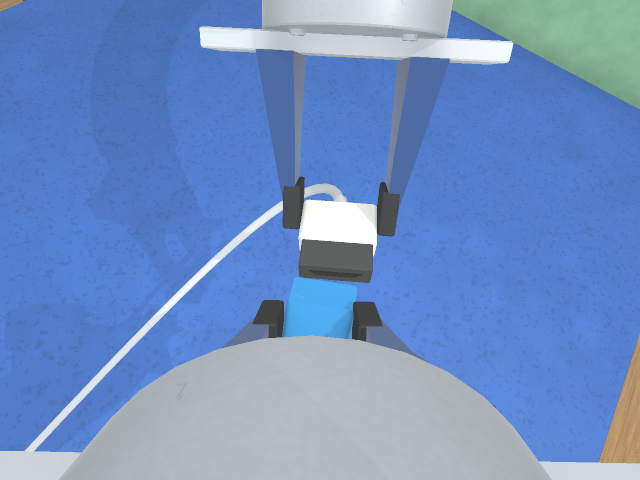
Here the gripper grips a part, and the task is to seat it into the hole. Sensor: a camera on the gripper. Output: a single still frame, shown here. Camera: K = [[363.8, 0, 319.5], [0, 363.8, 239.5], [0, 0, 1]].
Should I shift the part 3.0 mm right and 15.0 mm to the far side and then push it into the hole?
Not yet. Tilt the part's back end 5.0° right and 4.0° to the far side, pivoting on its tip. Then make that move, and slide it straight in.
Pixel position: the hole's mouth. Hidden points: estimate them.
(334, 274)
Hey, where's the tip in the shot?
(325, 283)
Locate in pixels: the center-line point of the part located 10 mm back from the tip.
(320, 310)
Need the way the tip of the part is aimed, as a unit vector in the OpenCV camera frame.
[0.18, -0.76, 0.63]
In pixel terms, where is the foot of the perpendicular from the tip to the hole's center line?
(332, 304)
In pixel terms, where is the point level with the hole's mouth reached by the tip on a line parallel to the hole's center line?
(328, 251)
